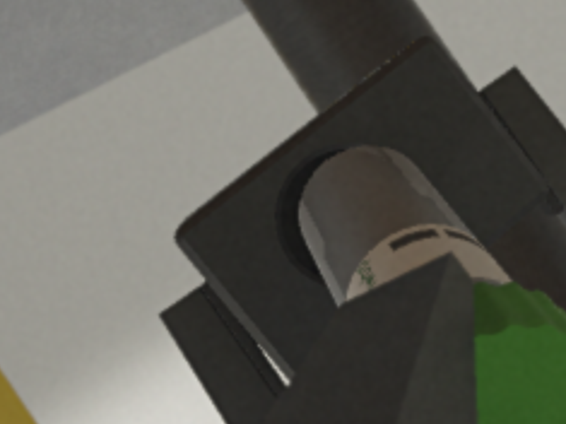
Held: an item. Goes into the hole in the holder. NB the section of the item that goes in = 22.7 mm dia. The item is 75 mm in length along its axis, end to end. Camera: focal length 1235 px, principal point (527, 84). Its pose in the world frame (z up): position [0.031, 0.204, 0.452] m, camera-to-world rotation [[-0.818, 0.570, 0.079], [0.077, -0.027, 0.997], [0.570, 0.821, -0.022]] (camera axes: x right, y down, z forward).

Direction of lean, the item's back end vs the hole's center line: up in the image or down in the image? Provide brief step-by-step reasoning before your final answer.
Tip at (363, 206)
50 mm back along its center line: (449, 338)
If it were straight, that would be at (408, 211)
The difference has a component of 129.5 px down in the image
At about 7.51 px/mm, that's 129.5 / 7.51 = 17.2 mm
Its back end leans asin(17.2 / 50) = 20° that way, so its tip points up in the image
Answer: down
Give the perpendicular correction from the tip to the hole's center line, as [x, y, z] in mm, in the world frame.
[2.4, -0.8, 0.3]
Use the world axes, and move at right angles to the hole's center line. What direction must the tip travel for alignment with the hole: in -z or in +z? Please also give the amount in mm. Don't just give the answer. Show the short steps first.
Move right ≈ -1.9 mm, along [-0.76, 0.32, 0.56]
Move down in the image ≈ 1.7 mm, along [0.56, -0.11, 0.82]
z: -1.9 × 0.56 + 1.7 × 0.82 = 0.3 mm
Answer: 0.3 mm +z
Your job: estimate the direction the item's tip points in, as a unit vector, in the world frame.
[0.21, 0.87, -0.44]
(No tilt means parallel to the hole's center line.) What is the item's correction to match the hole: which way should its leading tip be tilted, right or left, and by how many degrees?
Right, 7 degrees
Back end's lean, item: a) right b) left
a
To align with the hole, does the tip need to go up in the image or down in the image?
down
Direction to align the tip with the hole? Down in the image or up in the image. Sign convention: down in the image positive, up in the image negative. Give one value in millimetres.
1.7
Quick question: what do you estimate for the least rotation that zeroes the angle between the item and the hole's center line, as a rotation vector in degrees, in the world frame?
[20, -7, -5]
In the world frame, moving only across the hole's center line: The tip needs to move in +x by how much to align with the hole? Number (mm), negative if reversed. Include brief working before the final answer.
Move right ≈ -1.9 mm, along [-0.76, 0.32, 0.56]
Move down in the image ≈ 1.7 mm, along [0.56, -0.11, 0.82]
x: -1.9 × -0.76 + 1.7 × 0.56 = 2.4 mm
Answer: 2.4
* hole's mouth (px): (349, 215)
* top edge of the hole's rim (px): (350, 148)
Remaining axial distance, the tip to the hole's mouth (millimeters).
Can't tell exactly when looking along the axis: probably 0 to 10 mm. A side view would settle it.
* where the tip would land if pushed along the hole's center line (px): (360, 206)
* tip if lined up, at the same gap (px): (352, 216)
